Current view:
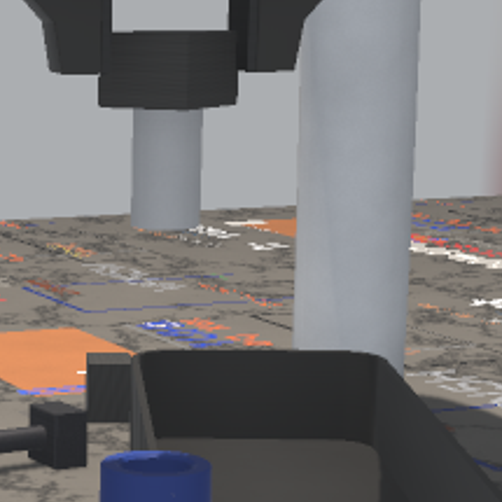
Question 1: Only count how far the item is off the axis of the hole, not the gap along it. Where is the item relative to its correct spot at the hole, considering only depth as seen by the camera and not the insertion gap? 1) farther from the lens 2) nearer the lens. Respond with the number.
1

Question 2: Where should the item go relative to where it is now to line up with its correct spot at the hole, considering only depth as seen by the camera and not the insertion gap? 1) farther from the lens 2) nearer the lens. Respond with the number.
2
